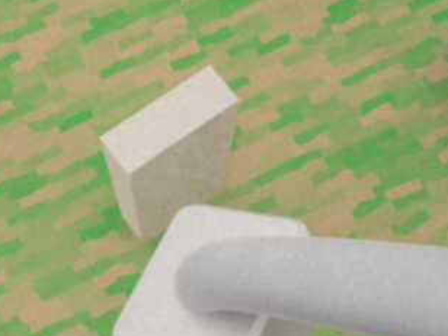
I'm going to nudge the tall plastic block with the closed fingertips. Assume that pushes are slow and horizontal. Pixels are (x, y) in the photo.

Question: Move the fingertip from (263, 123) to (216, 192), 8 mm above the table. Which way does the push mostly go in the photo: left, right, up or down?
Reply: down

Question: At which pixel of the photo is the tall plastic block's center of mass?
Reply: (172, 166)

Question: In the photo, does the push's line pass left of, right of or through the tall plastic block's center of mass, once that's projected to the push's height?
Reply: Right of it

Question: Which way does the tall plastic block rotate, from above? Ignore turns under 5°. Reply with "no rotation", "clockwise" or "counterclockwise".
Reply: clockwise
